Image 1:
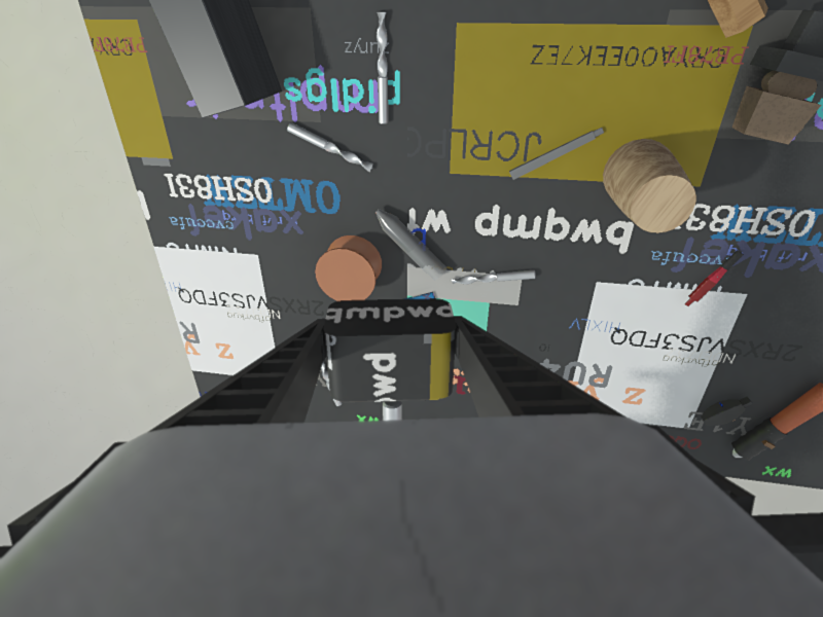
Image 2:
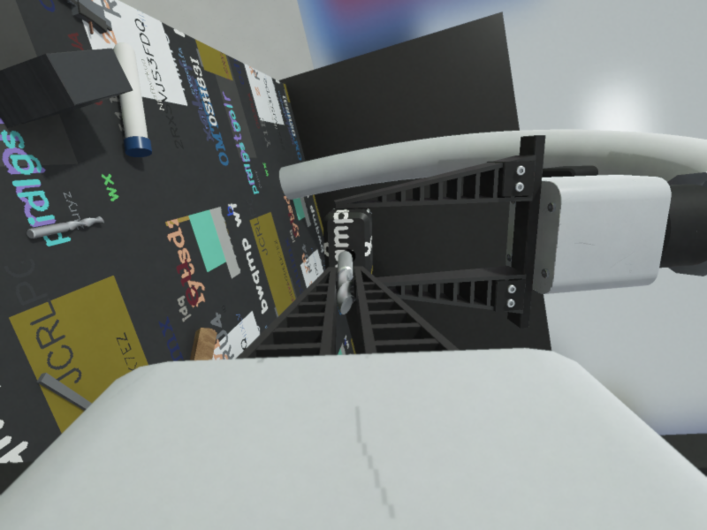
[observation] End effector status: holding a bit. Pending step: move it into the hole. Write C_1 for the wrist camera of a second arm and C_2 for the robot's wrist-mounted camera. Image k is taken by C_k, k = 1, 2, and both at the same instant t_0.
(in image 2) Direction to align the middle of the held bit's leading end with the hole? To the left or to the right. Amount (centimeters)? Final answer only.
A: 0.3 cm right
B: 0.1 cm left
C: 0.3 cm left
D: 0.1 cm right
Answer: D

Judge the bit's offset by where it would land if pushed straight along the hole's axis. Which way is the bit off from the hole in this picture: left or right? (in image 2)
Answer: left

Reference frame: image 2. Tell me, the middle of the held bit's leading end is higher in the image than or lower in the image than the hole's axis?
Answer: higher

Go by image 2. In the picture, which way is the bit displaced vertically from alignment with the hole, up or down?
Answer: Up
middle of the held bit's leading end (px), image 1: (392, 401)
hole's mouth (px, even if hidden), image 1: (395, 385)
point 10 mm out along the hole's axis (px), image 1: (395, 410)
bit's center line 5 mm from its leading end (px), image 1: (392, 414)
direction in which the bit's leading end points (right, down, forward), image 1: [-0.01, -0.93, -0.37]
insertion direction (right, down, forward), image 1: [0.00, -0.88, -0.47]
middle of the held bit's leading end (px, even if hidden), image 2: (344, 257)
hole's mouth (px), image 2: (348, 256)
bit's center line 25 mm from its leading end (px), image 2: (345, 272)
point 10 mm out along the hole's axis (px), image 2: (346, 261)
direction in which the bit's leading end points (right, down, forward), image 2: [-0.03, -0.26, 0.97]
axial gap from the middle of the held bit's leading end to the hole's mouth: 0.7 cm
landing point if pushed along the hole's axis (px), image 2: (346, 253)
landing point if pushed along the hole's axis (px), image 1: (391, 383)

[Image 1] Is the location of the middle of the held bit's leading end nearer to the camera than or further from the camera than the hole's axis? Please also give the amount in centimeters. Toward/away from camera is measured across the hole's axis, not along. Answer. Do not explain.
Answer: 0.1 cm further

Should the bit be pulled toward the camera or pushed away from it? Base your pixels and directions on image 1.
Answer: pulled

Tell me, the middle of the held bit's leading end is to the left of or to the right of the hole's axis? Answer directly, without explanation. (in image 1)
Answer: left

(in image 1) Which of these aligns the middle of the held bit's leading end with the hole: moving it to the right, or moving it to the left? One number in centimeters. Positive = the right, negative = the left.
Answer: 0.1
